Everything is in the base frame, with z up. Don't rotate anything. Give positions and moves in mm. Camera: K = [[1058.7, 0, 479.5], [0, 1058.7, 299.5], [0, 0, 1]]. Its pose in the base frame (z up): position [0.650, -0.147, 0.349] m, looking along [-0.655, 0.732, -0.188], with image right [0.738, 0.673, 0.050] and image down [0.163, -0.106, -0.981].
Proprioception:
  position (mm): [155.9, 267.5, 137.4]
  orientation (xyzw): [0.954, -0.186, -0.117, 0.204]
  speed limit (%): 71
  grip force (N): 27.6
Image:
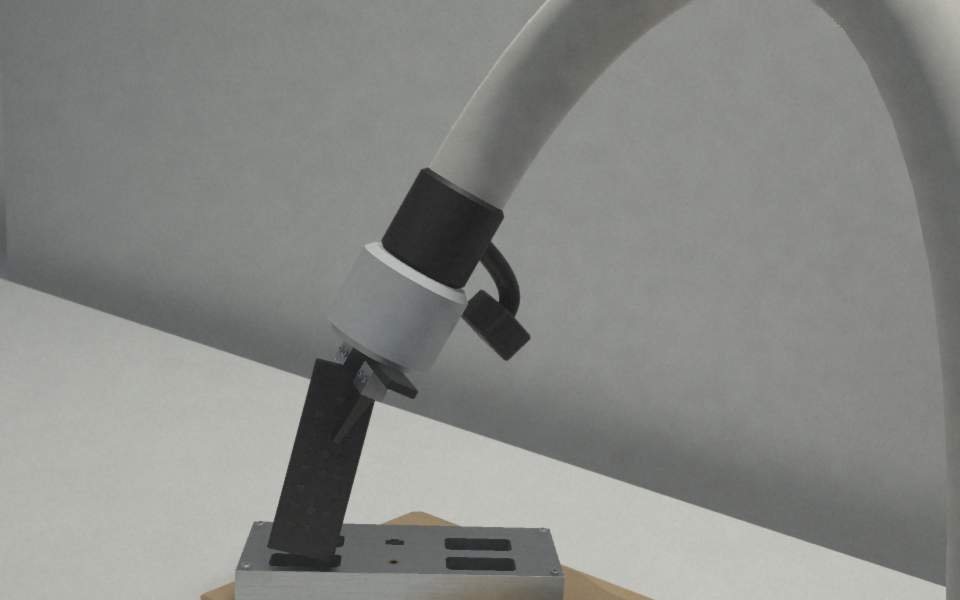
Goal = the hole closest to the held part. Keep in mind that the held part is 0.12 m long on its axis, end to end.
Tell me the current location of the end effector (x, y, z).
[155.9, 267.5, 137.4]
